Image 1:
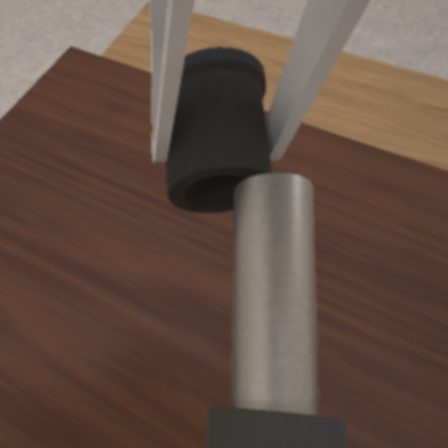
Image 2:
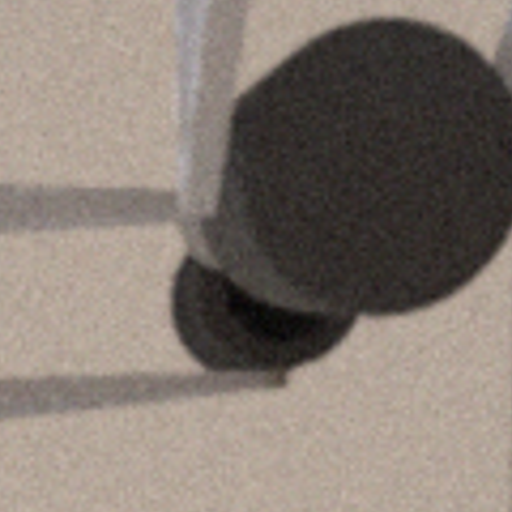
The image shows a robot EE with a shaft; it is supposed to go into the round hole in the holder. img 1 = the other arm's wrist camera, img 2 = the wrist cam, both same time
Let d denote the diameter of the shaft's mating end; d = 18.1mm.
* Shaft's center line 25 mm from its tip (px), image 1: [273, 289]
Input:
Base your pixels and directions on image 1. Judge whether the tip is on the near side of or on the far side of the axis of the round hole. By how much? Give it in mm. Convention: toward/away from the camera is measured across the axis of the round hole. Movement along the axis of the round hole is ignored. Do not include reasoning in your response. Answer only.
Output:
4.6 mm to the near side
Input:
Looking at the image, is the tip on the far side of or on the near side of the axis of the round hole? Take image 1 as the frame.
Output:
Near side
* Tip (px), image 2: [233, 213]
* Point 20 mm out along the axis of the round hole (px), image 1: [225, 264]
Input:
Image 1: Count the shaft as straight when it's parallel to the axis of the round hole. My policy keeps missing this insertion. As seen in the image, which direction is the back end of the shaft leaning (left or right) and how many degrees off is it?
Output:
Left, 6 degrees
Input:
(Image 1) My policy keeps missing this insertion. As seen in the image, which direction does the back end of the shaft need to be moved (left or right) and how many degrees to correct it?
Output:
Right, 6 degrees
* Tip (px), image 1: [272, 190]
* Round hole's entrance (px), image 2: [282, 284]
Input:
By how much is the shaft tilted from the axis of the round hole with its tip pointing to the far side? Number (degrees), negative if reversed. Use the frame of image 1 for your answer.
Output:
0
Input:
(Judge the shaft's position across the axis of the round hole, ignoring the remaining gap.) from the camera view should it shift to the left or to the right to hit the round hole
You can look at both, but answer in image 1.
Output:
to the left
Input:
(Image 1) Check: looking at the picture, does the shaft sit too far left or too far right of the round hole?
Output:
Too far right
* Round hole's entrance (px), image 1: [219, 192]
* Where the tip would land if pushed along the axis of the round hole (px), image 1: [270, 176]
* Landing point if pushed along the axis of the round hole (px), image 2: [230, 217]
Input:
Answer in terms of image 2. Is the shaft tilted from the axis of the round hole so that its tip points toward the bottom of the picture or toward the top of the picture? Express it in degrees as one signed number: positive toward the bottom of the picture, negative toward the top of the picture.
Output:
-6
